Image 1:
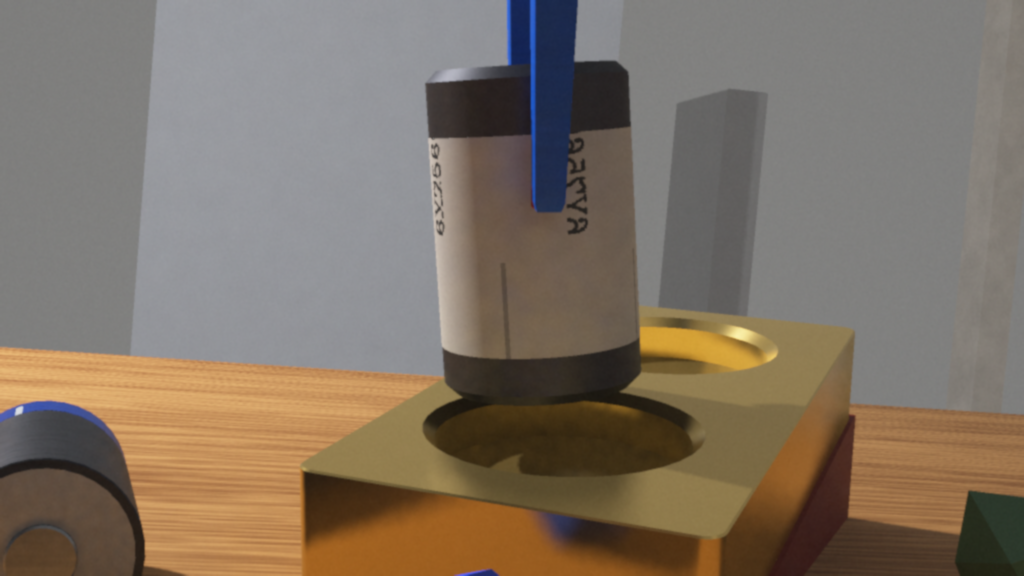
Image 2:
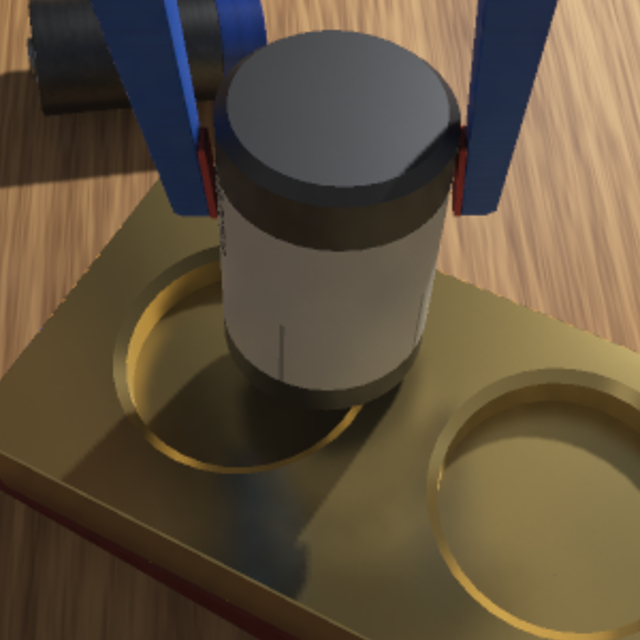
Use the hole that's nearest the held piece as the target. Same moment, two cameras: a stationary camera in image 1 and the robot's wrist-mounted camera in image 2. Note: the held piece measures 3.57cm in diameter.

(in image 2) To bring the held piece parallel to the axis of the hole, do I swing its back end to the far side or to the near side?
Near side

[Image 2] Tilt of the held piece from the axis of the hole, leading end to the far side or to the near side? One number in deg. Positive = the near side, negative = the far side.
3

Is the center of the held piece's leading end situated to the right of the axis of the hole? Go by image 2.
Yes

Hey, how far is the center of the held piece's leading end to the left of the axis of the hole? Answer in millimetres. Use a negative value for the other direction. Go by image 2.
-14.4

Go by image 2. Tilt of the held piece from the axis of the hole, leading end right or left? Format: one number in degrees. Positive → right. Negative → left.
-5

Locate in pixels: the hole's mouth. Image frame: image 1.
(563, 427)

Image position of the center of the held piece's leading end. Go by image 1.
(543, 384)

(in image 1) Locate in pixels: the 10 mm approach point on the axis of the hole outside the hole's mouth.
(564, 371)

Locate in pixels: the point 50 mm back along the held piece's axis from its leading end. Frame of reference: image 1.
(528, 107)

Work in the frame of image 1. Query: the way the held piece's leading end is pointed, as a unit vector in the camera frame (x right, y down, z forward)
[0.06, 0.99, 0.14]

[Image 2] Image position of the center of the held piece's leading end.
(323, 329)

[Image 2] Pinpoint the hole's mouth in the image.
(246, 349)

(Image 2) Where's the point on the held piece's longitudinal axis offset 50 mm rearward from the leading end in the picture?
(336, 138)

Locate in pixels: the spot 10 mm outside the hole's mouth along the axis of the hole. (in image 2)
(241, 321)

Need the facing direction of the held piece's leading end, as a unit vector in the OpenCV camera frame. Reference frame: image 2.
[-0.08, 0.64, 0.77]

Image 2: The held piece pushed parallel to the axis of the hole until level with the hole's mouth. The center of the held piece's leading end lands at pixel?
(324, 338)

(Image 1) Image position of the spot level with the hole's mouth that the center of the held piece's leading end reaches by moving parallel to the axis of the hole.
(542, 402)
